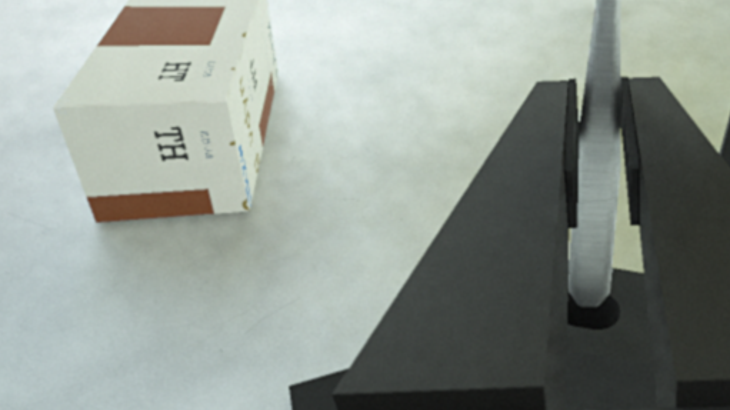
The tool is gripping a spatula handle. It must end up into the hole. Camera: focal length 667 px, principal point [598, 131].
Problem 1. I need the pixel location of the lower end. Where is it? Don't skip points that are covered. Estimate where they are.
[588, 301]
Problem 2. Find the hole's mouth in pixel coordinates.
[586, 308]
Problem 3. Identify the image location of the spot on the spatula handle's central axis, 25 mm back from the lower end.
[593, 220]
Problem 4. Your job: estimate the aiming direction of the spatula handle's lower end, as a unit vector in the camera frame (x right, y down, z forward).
[-0.06, 0.87, 0.48]
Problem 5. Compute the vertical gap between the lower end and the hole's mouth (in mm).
0
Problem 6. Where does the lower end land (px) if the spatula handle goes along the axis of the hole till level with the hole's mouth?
[588, 302]
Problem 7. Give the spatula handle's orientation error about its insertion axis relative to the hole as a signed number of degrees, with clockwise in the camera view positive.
-6.8°
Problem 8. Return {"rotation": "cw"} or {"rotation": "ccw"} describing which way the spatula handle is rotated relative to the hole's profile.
{"rotation": "ccw"}
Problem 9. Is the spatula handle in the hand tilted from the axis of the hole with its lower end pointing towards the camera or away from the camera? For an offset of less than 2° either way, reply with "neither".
Towards
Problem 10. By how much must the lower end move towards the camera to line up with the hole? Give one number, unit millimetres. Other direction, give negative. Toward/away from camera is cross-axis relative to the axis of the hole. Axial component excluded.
+2
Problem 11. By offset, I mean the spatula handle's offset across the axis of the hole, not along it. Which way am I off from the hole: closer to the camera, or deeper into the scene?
Deeper into the scene.
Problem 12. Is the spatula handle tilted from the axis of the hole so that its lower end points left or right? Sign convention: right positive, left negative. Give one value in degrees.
+4.5
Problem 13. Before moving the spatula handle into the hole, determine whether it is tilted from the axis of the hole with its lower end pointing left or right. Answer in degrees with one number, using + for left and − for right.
-4.5
